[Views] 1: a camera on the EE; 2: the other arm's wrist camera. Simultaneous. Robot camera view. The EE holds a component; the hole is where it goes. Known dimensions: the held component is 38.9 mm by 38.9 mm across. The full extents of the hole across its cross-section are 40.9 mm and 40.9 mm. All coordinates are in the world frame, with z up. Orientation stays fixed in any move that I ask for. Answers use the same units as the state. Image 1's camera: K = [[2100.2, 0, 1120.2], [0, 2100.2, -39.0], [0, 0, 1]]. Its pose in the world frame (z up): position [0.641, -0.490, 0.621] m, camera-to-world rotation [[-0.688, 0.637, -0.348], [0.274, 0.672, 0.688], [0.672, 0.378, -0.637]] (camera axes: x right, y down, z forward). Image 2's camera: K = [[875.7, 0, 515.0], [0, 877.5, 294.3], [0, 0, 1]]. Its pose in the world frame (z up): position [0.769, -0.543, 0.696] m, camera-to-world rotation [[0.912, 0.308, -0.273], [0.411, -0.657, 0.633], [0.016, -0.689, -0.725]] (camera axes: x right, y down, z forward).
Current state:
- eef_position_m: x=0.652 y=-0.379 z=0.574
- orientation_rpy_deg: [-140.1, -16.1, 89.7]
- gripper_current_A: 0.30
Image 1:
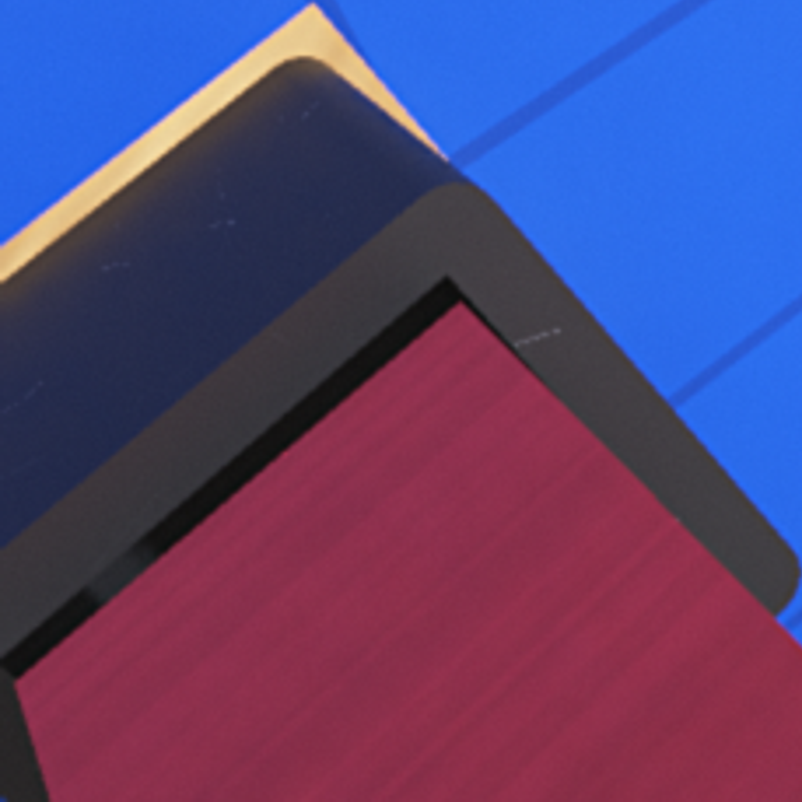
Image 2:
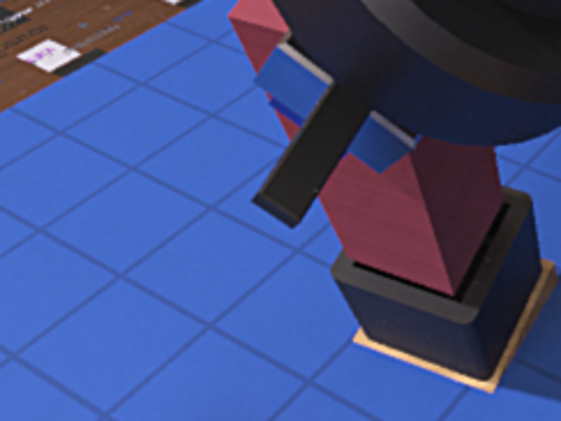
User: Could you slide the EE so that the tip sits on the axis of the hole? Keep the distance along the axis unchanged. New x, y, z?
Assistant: x=0.652 y=-0.377 z=0.574

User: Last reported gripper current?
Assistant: 0.30 A
